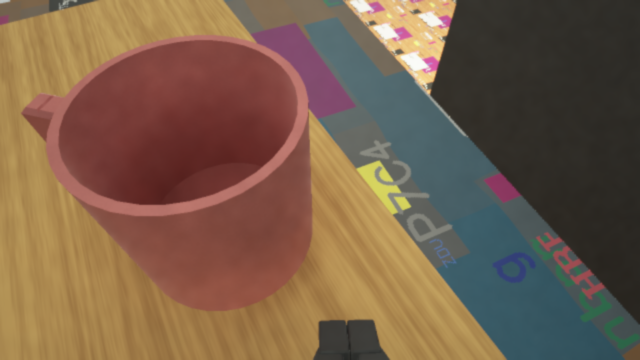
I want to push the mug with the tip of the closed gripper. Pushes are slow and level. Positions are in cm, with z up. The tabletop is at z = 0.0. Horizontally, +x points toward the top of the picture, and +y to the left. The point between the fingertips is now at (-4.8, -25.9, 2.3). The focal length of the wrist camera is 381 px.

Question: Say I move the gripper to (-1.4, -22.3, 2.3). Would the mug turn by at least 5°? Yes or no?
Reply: No

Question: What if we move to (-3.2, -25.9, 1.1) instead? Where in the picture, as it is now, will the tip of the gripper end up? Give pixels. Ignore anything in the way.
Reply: (343, 297)

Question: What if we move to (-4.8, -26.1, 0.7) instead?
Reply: (350, 339)

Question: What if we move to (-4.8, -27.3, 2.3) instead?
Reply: (383, 328)
